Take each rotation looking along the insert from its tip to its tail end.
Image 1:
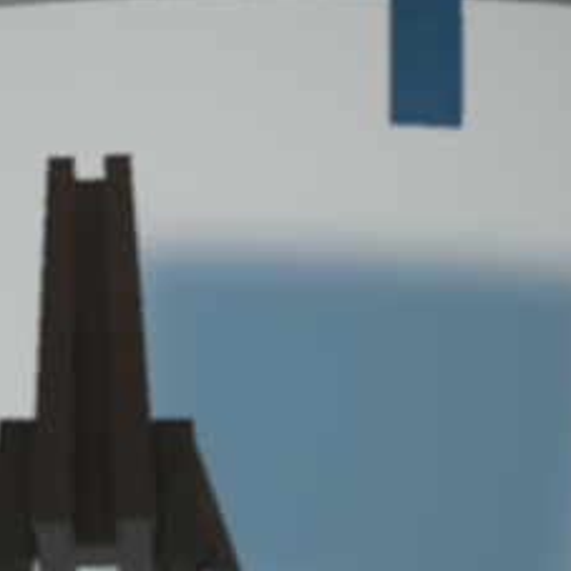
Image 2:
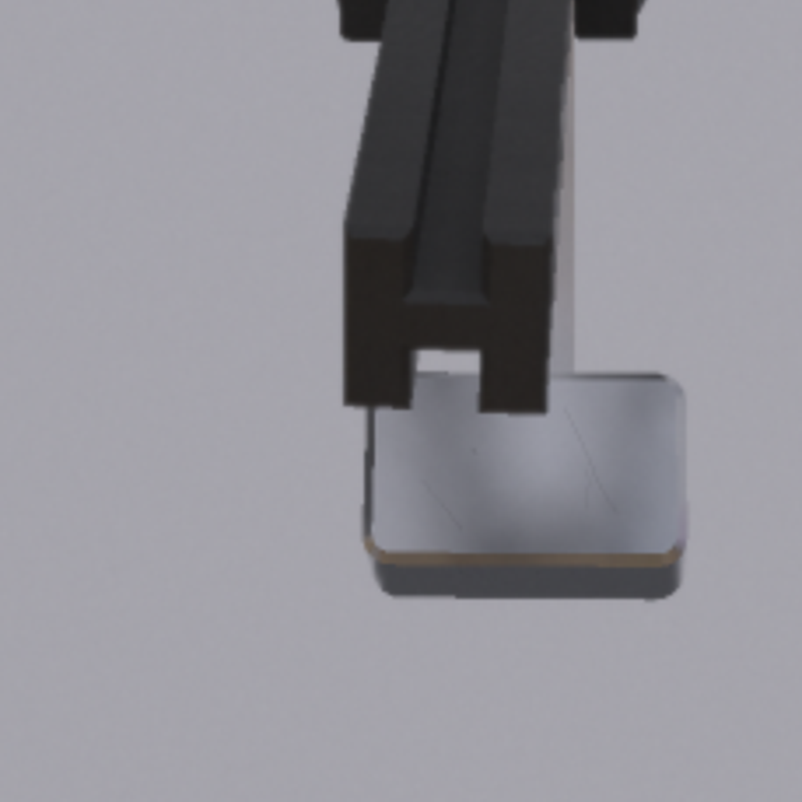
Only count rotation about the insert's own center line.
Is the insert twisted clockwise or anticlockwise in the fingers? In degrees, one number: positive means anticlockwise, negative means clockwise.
-2
